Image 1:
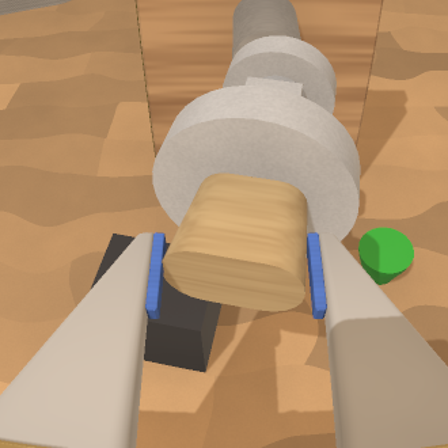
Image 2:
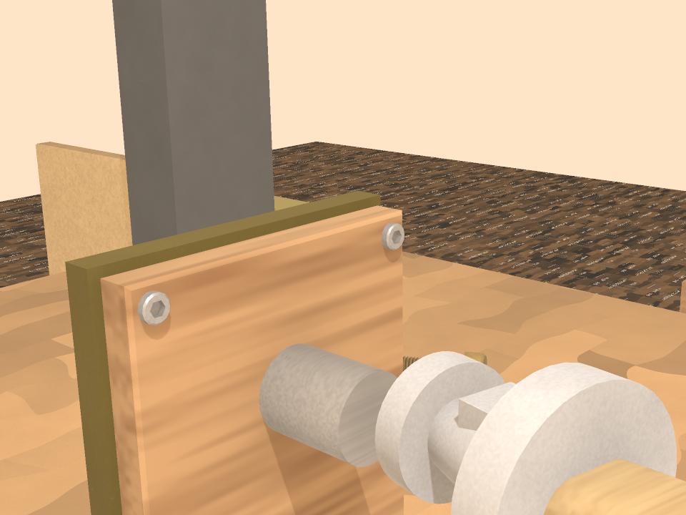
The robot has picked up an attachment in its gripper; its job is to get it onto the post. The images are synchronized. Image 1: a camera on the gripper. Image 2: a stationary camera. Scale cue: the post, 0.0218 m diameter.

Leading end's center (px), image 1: (282, 81)
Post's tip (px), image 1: (268, 61)
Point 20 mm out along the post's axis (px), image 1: (271, 103)
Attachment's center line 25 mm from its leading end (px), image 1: (267, 141)
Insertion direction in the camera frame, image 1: [0.00, -0.66, 0.75]
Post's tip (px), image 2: (372, 418)
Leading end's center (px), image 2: (432, 419)
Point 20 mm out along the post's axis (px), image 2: (444, 446)
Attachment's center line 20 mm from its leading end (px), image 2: (496, 454)
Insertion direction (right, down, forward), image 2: [-0.72, -0.18, 0.67]
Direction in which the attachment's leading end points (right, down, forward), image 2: [-0.56, -0.21, 0.80]
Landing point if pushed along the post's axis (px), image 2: (382, 401)
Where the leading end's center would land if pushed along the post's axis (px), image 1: (279, 53)
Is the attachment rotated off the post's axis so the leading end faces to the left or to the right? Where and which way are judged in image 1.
Right
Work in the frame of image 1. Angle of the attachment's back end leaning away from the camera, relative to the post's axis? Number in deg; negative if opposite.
-2
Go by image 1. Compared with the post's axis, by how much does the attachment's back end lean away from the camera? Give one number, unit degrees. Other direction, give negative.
-2
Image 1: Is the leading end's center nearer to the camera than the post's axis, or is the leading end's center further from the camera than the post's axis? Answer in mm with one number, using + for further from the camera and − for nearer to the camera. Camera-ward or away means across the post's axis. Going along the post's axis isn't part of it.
-2.7
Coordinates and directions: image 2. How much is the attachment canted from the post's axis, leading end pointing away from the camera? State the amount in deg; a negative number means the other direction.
10
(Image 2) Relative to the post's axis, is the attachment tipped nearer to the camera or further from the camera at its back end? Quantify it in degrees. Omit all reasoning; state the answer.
Nearer, 10°
